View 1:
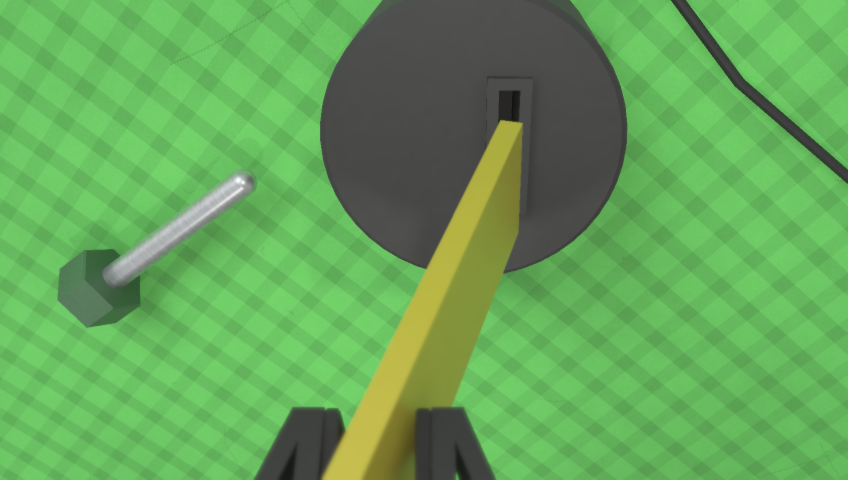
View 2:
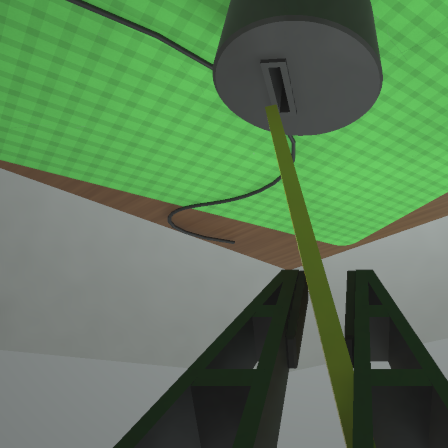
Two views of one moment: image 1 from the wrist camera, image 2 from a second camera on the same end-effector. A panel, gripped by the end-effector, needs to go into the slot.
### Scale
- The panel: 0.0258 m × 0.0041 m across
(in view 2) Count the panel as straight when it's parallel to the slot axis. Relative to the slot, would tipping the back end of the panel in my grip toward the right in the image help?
No

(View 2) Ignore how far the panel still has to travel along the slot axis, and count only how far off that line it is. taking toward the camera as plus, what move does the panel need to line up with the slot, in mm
+1.3 mm

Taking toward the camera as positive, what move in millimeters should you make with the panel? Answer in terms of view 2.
1.3 mm

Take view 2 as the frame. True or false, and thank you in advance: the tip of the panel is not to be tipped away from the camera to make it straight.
True

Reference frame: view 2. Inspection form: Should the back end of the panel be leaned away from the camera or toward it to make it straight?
The back end should be leaned 17° away from the camera.

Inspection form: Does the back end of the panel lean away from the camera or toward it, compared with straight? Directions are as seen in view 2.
The back end leans 17° toward the camera.
